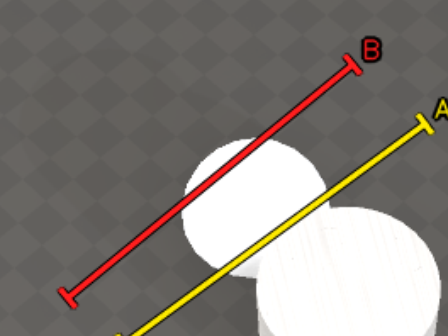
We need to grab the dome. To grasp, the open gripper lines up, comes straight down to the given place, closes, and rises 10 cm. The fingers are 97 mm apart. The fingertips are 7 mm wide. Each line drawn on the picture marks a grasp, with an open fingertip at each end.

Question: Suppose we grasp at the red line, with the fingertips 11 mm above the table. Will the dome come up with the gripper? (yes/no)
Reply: no
